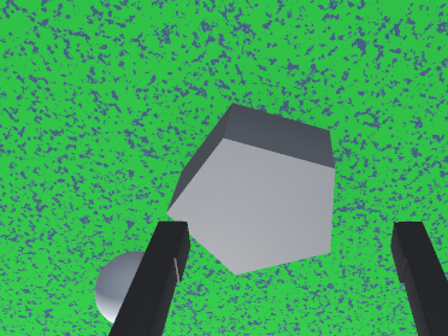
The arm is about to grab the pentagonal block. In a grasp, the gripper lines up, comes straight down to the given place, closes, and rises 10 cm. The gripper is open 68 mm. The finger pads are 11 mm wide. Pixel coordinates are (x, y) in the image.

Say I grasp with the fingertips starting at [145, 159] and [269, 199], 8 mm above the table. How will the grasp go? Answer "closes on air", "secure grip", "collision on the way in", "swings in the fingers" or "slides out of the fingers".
collision on the way in
